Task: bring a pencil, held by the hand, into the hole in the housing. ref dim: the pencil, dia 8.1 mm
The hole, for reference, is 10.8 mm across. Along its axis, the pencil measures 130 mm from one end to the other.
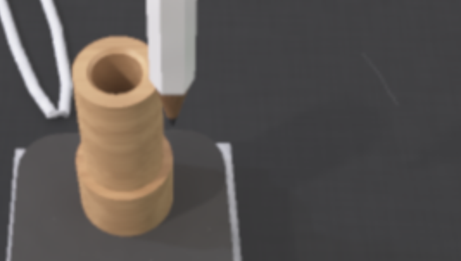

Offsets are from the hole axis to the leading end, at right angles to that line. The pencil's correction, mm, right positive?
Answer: -10.5 mm
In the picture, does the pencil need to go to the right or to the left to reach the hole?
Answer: It needs to go to the left.
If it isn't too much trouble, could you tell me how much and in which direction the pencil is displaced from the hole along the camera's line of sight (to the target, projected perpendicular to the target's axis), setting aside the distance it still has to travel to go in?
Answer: 14.8 mm toward the camera
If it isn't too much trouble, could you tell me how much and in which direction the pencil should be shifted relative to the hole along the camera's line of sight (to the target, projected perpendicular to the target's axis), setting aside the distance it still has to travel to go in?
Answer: 14.8 mm away from the camera
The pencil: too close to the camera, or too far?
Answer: Too close
